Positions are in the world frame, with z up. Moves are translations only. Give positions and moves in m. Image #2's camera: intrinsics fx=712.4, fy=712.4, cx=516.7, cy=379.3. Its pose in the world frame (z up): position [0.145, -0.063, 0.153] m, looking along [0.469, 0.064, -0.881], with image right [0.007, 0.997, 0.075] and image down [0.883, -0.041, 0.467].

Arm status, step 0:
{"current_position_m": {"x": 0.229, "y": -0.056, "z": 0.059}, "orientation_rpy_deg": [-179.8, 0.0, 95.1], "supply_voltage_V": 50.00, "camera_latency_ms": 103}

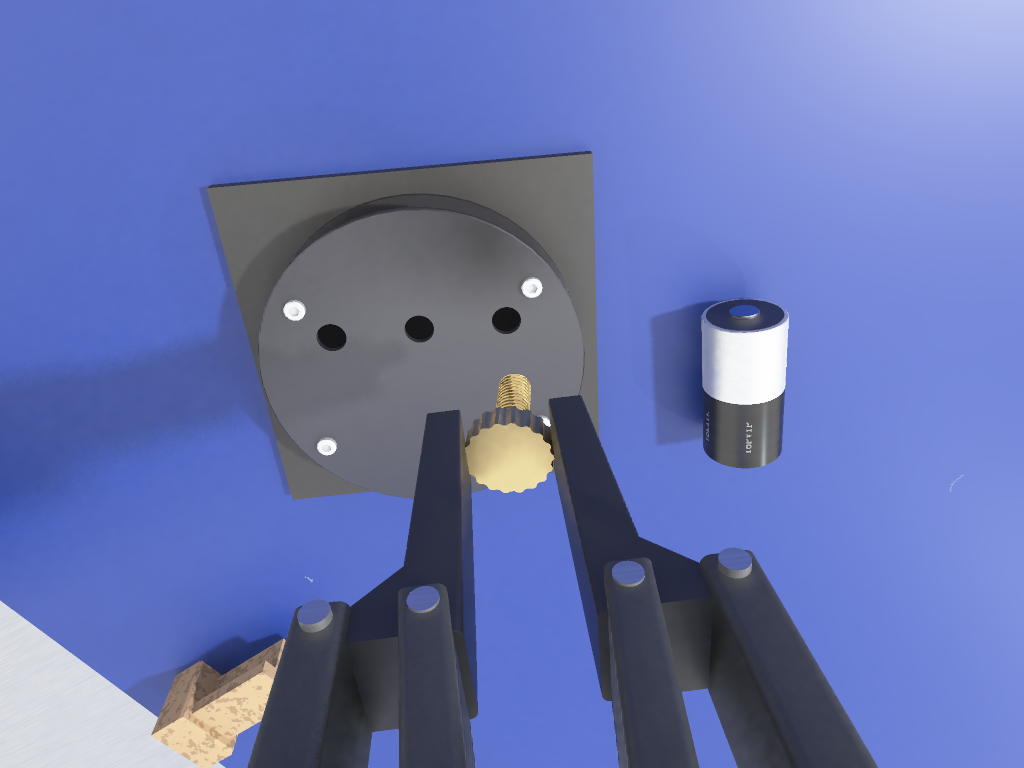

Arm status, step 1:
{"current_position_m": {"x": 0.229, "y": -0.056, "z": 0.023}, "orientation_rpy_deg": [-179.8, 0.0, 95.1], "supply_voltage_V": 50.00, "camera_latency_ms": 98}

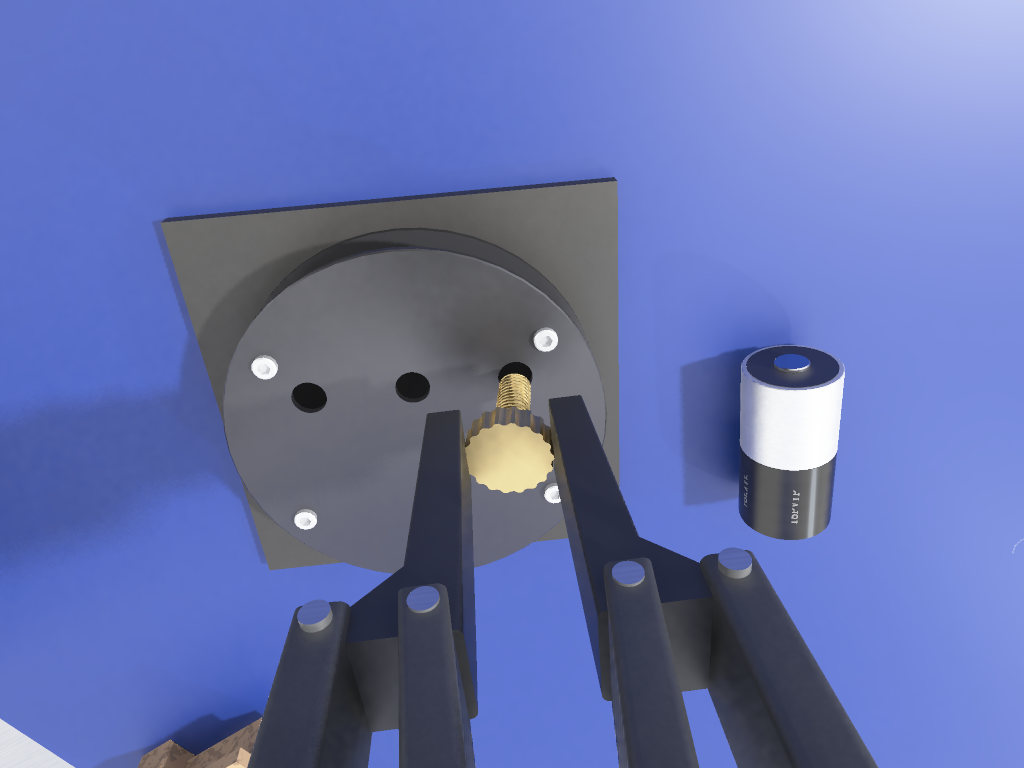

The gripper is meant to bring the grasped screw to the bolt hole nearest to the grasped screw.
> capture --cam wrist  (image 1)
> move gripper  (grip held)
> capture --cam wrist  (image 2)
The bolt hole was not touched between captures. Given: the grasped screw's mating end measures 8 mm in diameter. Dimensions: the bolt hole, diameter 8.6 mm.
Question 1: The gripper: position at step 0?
{"x": 0.229, "y": -0.056, "z": 0.059}
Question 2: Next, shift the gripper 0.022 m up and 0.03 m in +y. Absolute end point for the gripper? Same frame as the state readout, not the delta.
{"x": 0.229, "y": -0.026, "z": 0.045}
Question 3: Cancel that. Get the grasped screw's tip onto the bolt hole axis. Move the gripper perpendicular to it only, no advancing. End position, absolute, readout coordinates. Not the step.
{"x": 0.228, "y": -0.056, "z": 0.023}
